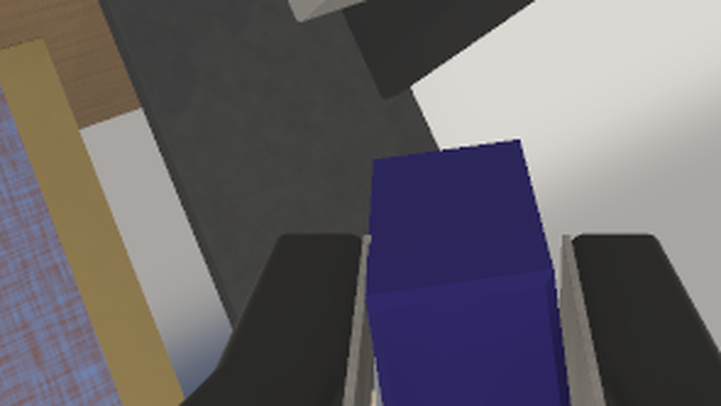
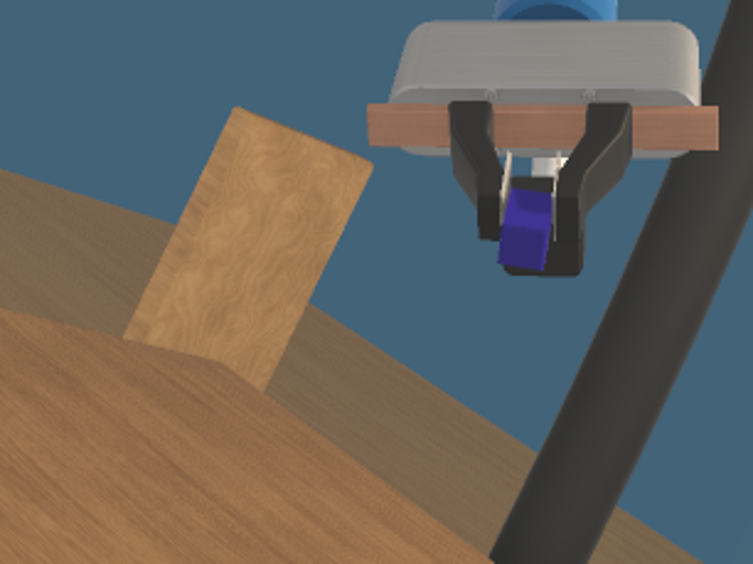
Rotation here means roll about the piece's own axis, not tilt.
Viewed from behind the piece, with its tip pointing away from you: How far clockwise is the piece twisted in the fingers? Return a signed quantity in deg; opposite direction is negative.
-8

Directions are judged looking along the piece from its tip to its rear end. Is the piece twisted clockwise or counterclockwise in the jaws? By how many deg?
clockwise, 8°

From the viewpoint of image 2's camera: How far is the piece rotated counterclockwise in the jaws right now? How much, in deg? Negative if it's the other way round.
-8

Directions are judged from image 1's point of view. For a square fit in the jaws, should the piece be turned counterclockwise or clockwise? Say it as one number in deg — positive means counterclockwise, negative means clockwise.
-8

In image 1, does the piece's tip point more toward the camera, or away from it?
away
